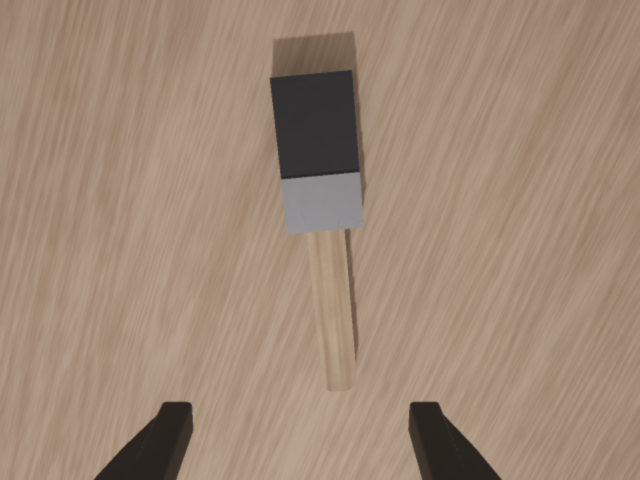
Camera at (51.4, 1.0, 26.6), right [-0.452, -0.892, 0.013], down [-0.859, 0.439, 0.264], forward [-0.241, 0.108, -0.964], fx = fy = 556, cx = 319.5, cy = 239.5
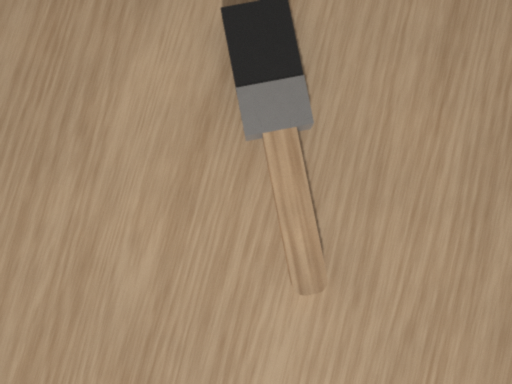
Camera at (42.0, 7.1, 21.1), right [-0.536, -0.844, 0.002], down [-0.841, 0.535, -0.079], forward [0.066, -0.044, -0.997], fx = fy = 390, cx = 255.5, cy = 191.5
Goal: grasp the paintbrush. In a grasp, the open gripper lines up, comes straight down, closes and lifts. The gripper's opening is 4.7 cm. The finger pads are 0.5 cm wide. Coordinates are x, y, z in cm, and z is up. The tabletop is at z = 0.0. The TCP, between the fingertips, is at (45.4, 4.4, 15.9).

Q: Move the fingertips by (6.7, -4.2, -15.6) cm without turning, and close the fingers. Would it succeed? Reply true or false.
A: false

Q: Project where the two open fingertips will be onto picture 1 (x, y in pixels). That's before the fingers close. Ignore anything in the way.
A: (271, 66) and (375, 67)

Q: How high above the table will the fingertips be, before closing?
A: 0.3 cm

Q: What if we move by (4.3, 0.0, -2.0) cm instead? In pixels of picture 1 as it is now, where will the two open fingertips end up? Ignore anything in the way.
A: (118, 223) and (318, 224)

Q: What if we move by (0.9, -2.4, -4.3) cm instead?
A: (282, 272) and (447, 272)
